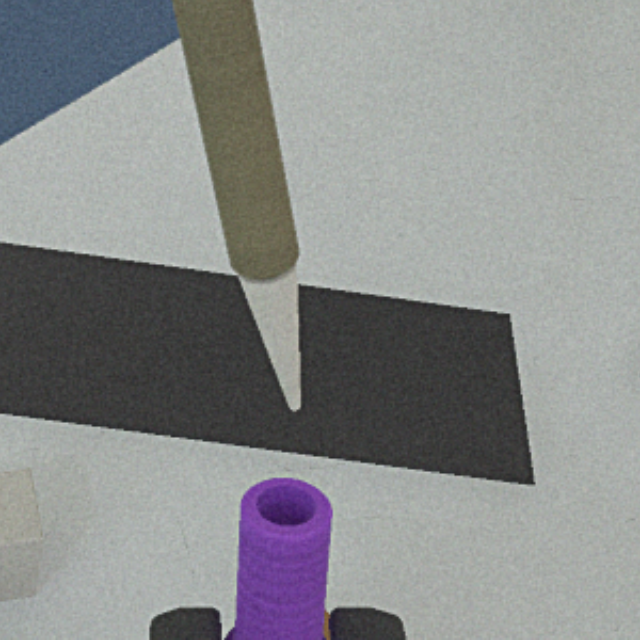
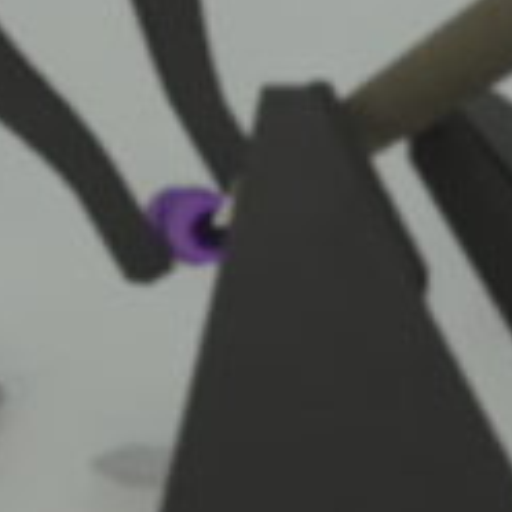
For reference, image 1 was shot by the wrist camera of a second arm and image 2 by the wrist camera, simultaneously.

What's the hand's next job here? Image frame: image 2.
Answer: Tilt the gripped component's back end 7° left and 11° down in the image, pivoting on its leading end. Move the gripped component 1 mm right and 2 mm down in the image. Then push it straight in.
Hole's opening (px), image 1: (286, 505)
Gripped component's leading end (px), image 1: (295, 406)
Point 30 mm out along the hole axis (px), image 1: (302, 247)
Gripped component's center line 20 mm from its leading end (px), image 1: (260, 238)
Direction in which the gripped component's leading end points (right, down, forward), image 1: [0.20, 0.84, 0.50]
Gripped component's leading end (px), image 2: (217, 221)
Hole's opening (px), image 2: (212, 230)
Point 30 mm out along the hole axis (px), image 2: (244, 238)
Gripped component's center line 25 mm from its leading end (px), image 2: (273, 184)
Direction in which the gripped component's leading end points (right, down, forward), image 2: [-0.13, 0.31, 0.94]
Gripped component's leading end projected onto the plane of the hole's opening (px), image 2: (205, 218)
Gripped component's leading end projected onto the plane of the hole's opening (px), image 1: (288, 518)
